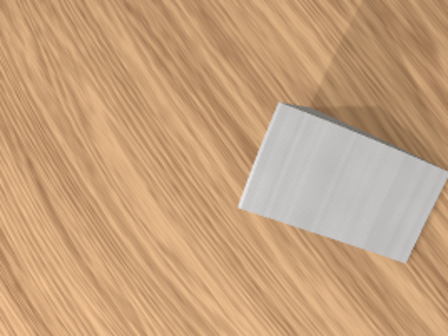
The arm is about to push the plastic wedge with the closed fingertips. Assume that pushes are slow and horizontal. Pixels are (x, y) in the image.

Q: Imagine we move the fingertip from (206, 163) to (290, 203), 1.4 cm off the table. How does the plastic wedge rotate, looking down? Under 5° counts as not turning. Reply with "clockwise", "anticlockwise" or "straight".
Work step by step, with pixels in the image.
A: In the image, it goes mostly right.
The center of mass is at (329, 176).
The push's line passes below the center of mass.
Pushing right, below the center of mass, turns it counterclockwise.
Answer: anticlockwise
